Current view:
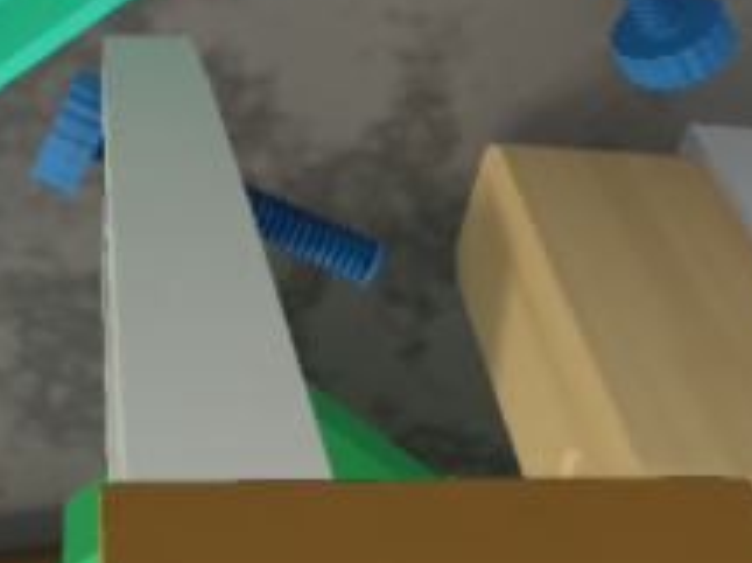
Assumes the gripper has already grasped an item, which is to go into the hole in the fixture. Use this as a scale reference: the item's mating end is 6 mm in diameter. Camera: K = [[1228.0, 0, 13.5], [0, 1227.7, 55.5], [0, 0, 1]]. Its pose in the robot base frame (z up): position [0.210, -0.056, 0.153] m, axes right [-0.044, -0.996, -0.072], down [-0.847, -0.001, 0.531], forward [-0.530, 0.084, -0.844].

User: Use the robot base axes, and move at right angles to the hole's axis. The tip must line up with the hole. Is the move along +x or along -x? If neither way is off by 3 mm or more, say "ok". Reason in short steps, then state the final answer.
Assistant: Move down in the image ≈ 24.2 mm, along [-0.70, 0.06, 0.71]
Move farther from the camera ≈ 3.8 mm, along [-0.71, 0.06, -0.70]
x: 24.2 × -0.7 + 3.8 × -0.71 = -19.6 mm
Final answer: -x

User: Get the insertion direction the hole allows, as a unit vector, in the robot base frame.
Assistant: [-0.08, -1.00, 0.00]

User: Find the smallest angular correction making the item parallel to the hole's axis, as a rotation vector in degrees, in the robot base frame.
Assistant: [11, -1, 16]

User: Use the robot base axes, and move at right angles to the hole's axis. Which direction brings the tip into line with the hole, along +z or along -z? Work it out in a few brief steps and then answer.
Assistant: Move down in the image ≈ 24.2 mm, along [-0.70, 0.06, 0.71]
Move farther from the camera ≈ 3.8 mm, along [-0.71, 0.06, -0.70]
z: 24.2 × 0.71 + 3.8 × -0.7 = 14.5 mm
Final answer: +z

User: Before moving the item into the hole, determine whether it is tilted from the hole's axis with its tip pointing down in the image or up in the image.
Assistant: down
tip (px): (371, 263)
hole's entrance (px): (574, 485)
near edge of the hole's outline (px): (586, 489)
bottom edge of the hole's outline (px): (575, 514)
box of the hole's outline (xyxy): [563, 457, 586, 515]
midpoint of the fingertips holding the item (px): (142, 130)
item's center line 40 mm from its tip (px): (69, 128)
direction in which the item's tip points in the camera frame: [0.91, 0.40, -0.05]
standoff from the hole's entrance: 25.2 mm
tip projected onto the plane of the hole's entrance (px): (582, 278)
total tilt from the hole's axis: 20 degrees
